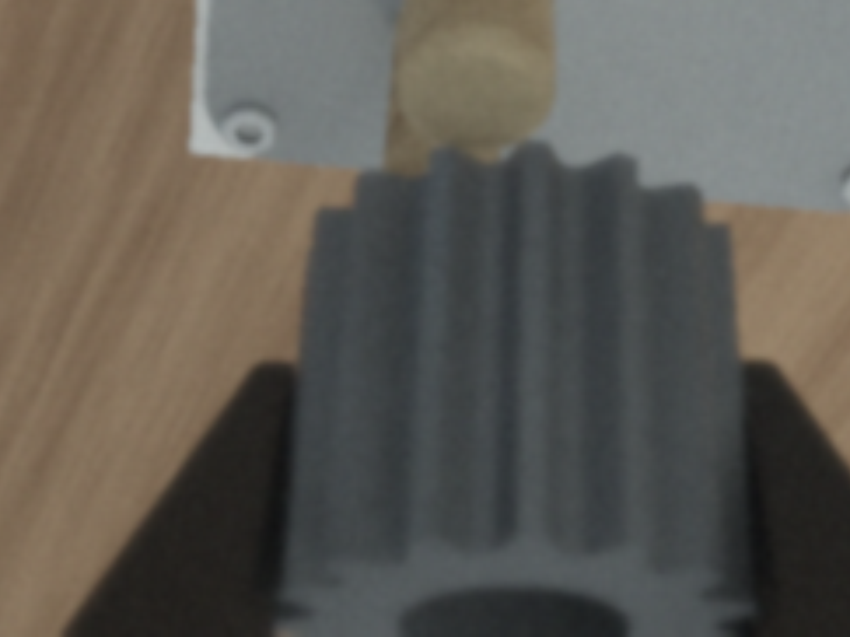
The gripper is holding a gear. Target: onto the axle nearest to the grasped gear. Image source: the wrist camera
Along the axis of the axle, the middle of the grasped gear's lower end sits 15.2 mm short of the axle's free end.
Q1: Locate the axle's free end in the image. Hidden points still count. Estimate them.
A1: (476, 102)
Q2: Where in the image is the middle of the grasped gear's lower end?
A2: (520, 252)
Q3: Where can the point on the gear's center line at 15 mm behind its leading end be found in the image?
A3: (516, 480)
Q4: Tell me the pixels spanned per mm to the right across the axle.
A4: 14.0
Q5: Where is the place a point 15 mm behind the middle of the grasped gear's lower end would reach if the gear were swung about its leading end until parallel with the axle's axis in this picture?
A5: (520, 434)
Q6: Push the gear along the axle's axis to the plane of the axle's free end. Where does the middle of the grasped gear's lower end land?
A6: (520, 104)
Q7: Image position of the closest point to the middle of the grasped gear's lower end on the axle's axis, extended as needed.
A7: (471, 251)
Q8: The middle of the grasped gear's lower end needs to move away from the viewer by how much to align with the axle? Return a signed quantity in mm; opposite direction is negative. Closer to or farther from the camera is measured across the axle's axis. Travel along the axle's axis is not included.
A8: 0
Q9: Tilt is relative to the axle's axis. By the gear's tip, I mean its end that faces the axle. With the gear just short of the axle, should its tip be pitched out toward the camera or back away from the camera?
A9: Back away from the camera
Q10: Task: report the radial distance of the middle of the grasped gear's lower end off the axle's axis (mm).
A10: 3
